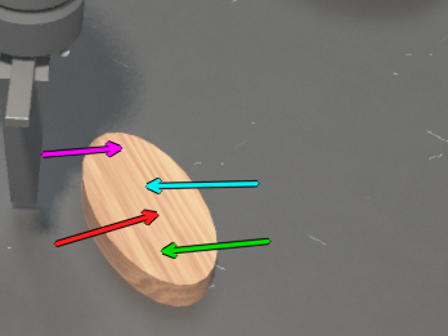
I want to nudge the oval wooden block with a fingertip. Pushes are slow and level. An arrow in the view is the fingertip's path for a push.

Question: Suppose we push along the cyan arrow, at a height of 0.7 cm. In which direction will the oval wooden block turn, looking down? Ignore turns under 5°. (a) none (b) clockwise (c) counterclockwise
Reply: c
